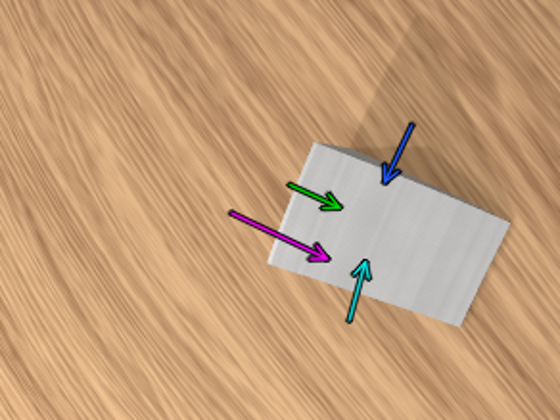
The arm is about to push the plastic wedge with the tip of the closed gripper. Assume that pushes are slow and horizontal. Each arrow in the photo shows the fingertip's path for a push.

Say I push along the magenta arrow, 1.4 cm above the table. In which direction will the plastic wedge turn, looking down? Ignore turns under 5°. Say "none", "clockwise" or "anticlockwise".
anticlockwise
